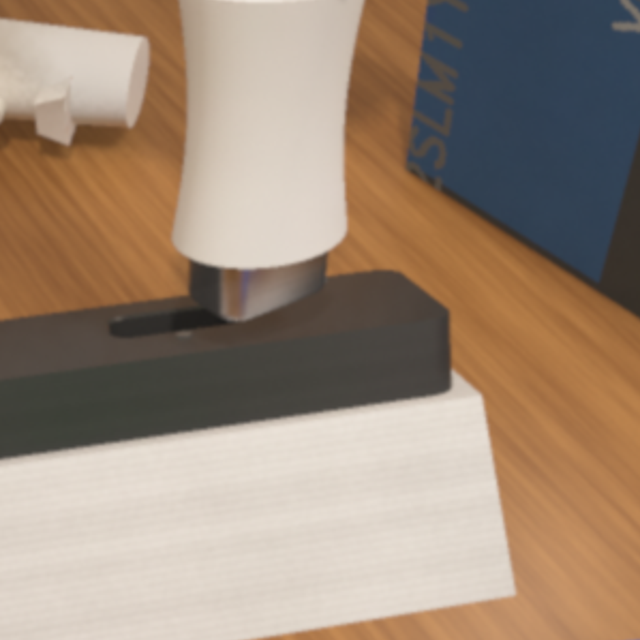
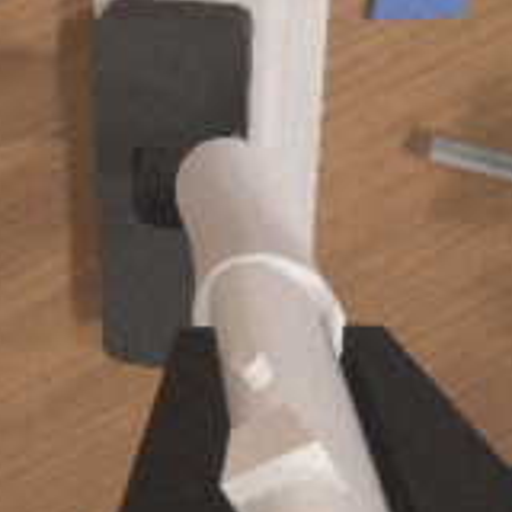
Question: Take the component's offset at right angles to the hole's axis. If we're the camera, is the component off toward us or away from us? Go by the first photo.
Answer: toward us
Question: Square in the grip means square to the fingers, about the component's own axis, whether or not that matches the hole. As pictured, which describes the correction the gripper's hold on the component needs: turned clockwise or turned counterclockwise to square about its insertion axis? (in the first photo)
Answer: It needs to be turned clockwise.
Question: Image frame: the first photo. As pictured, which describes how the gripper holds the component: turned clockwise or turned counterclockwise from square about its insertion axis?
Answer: It's held turned counterclockwise from square.
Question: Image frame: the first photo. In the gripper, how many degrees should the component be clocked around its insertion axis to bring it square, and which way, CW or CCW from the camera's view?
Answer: 29° CW
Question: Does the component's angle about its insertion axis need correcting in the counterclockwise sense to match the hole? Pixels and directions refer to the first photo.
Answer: No.
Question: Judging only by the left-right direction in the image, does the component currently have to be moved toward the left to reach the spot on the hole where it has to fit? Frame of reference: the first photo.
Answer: Yes
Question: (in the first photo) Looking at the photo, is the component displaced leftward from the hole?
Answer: No
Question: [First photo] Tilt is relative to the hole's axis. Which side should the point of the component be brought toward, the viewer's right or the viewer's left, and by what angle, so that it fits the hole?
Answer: The viewer's right, 7°
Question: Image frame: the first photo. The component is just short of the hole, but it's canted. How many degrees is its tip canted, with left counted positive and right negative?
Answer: +7°
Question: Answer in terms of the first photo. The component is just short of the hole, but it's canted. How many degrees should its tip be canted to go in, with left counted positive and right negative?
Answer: -7°
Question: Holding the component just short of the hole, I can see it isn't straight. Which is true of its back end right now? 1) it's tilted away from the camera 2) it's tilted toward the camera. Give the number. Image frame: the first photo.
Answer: 2
